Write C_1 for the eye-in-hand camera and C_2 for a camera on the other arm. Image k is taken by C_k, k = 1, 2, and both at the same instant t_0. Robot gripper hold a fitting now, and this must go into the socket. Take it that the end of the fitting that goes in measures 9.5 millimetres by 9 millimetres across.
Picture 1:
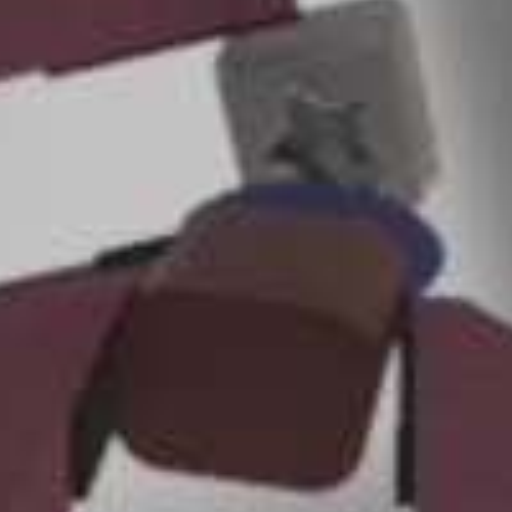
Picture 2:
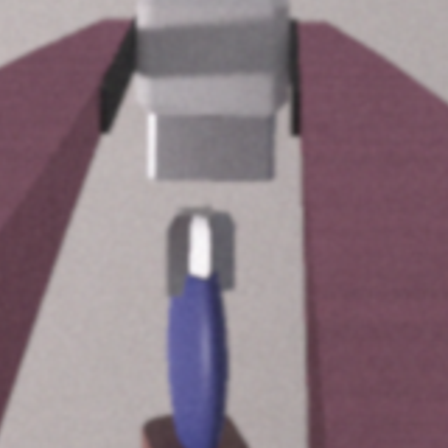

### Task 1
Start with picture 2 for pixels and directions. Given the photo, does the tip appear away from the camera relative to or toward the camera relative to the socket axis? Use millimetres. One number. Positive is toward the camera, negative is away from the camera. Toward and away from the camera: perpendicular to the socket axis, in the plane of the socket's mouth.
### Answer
-1.7
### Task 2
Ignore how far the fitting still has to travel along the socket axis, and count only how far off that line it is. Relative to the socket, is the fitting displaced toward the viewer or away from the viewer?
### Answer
Away from the viewer
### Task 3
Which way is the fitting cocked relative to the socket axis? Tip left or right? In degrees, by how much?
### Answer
Right, 0.4°
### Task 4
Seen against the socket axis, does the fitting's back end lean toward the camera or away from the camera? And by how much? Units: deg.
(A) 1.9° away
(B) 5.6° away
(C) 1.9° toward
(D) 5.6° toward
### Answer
D
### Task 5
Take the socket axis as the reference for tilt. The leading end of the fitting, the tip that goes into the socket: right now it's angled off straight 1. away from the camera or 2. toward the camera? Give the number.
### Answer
1
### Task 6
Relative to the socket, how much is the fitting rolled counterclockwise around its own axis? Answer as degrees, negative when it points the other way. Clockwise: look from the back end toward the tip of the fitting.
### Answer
-18.9
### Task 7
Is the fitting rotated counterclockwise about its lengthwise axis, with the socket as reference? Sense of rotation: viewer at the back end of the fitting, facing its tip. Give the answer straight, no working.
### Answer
No
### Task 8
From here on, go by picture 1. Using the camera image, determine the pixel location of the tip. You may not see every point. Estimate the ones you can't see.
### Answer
[341, 181]
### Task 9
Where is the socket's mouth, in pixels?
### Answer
[323, 143]
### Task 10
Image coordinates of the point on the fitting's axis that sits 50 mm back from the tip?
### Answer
[242, 389]
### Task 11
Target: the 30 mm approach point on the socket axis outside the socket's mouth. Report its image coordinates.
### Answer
[307, 230]
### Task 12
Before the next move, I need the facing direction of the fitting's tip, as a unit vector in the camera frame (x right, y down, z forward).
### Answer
[0.10, -0.24, 0.97]
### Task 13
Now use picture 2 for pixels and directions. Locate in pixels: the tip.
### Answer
[199, 211]
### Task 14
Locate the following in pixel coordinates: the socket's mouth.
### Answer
[215, 162]
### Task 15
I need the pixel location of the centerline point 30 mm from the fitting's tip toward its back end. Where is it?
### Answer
[195, 435]
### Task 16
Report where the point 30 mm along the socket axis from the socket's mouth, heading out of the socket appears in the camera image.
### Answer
[212, 379]
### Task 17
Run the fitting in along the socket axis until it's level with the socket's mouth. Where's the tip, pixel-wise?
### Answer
[200, 158]
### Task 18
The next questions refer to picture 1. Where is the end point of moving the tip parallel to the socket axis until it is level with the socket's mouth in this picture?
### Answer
[344, 162]
